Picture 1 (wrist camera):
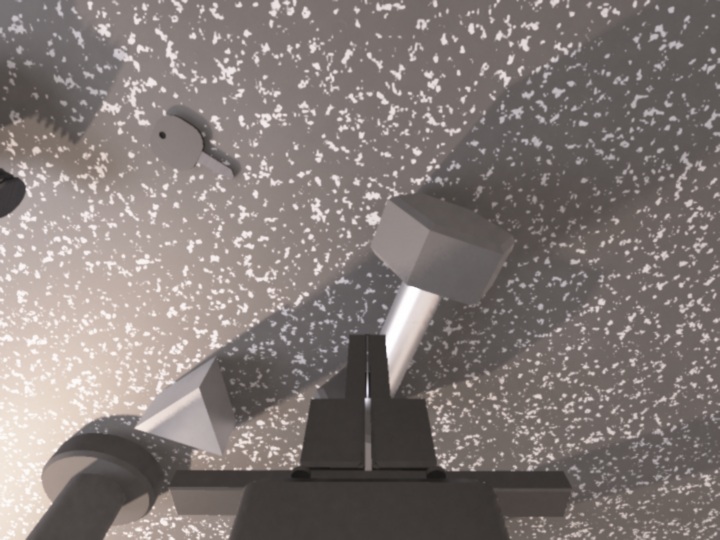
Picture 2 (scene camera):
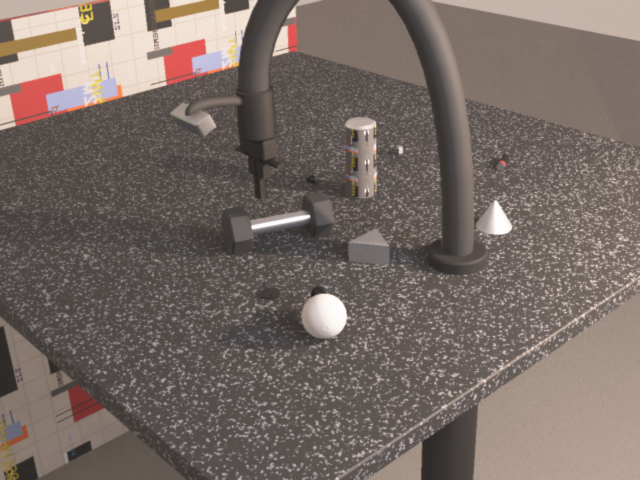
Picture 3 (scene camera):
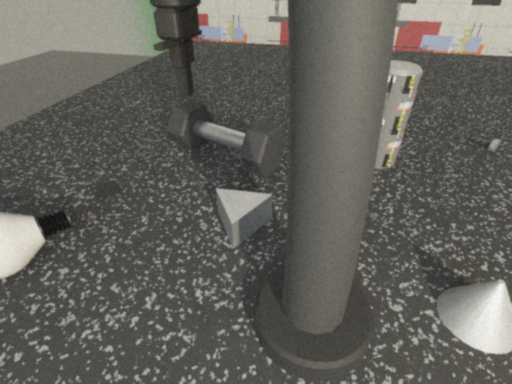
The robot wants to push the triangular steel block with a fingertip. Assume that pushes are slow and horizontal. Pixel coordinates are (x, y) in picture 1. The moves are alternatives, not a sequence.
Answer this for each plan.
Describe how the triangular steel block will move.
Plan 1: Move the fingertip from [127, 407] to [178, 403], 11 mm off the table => It slides along with almost no turn.
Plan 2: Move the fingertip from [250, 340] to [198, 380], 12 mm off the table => It slides, and turns counterclockwise by about 30° (seen from above).
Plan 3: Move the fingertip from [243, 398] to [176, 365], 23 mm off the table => It slides, and turns counterclockwise by about 30° (seen from above).
